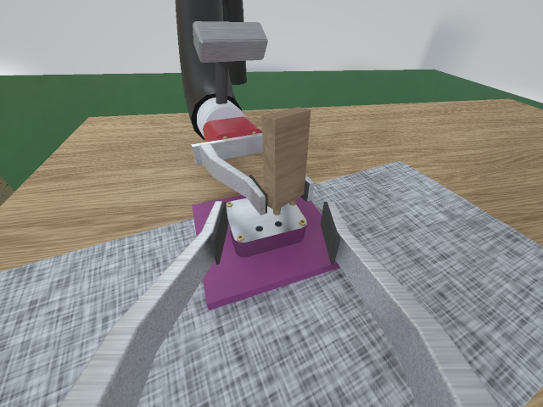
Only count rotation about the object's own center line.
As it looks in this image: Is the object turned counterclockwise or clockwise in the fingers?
counterclockwise
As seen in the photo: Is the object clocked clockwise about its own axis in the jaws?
no
